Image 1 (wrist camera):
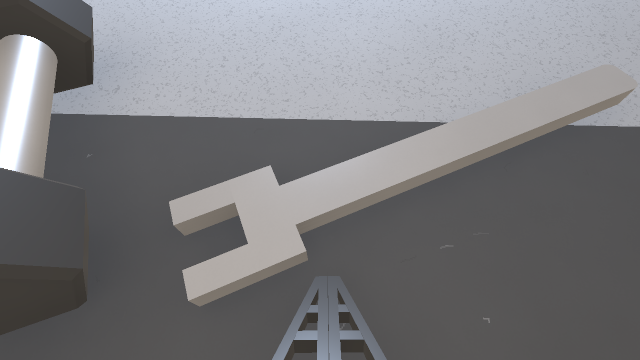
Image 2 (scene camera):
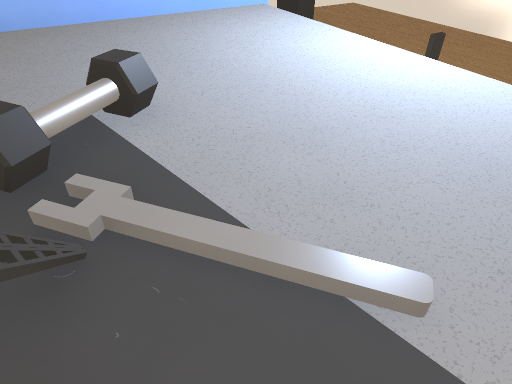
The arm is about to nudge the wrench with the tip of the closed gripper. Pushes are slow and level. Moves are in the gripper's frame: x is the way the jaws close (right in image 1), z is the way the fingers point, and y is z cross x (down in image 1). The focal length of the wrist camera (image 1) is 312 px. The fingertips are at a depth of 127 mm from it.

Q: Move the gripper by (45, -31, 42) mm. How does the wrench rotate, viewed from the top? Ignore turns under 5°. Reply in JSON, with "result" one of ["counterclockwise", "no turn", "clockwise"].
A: {"result": "no turn"}

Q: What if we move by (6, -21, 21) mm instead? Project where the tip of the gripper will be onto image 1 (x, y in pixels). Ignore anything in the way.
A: (339, 209)

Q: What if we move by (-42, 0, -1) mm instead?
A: (225, 282)
